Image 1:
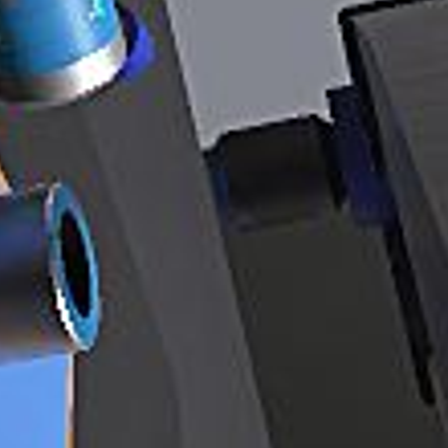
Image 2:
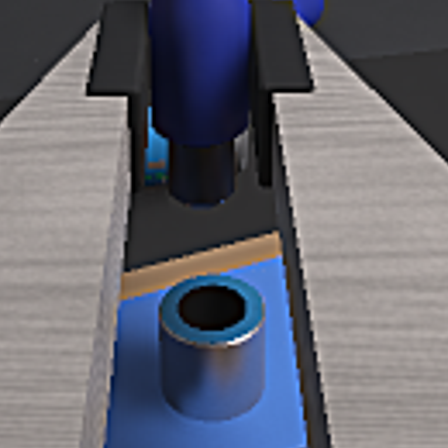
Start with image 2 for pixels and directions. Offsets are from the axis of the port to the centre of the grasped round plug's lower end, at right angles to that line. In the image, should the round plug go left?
No
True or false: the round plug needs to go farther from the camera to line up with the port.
False
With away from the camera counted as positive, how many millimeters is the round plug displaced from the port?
9.0 mm
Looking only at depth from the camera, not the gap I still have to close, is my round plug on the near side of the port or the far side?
It's on the far side.
